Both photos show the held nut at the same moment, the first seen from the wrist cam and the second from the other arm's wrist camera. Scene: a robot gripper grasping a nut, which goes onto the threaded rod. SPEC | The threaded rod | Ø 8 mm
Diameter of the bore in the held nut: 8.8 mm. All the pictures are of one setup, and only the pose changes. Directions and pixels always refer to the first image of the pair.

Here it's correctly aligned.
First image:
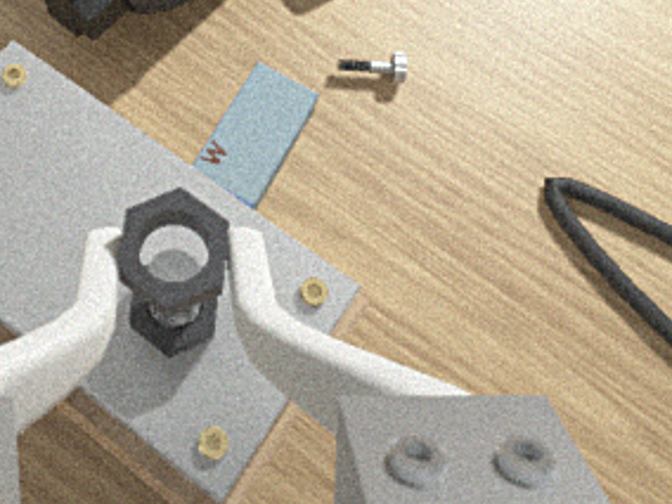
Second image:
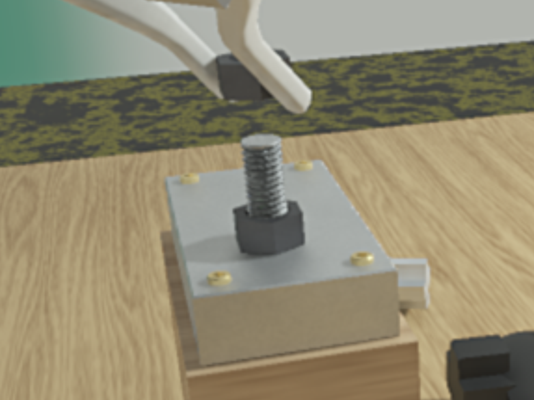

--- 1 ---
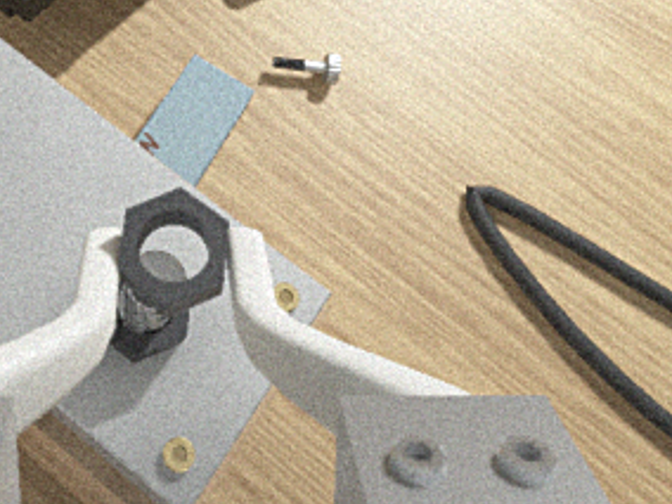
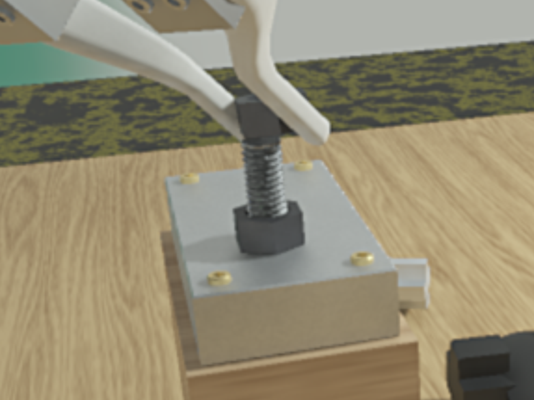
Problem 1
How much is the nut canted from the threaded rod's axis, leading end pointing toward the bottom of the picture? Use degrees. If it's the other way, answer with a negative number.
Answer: 0.8

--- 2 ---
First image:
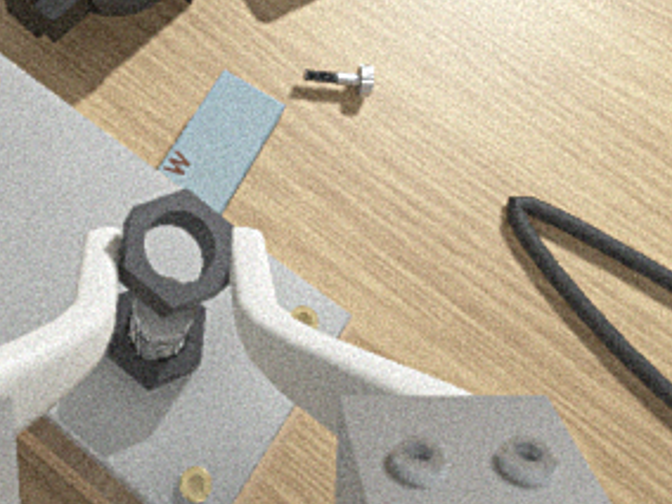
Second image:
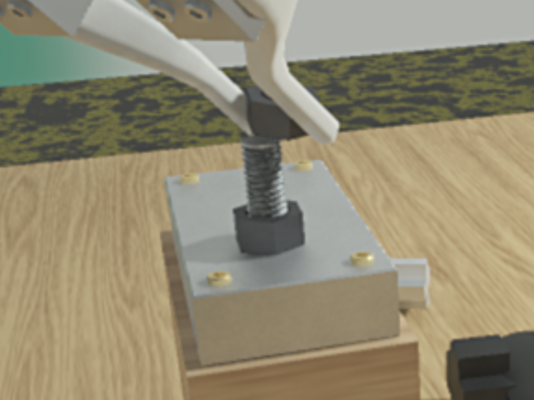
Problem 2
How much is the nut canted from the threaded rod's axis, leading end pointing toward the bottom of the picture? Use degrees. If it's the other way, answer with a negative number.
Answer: -0.1

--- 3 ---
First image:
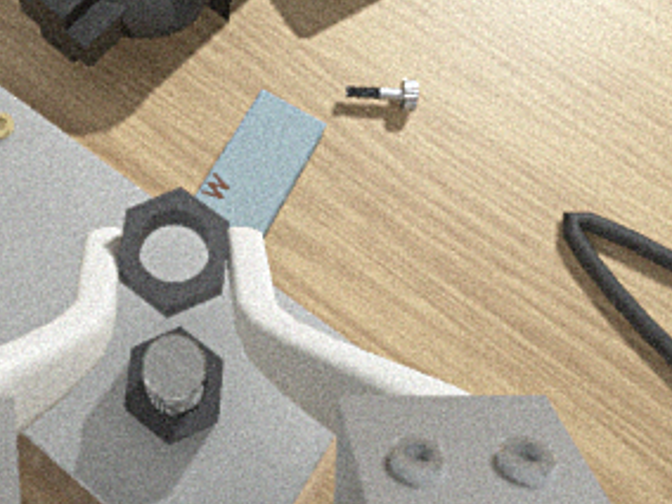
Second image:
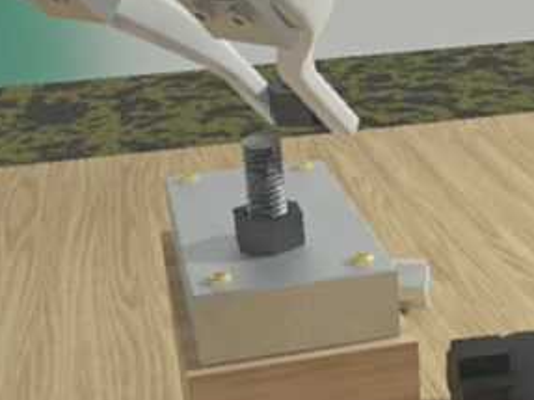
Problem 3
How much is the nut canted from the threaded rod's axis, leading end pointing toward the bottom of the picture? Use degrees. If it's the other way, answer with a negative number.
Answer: 0.0
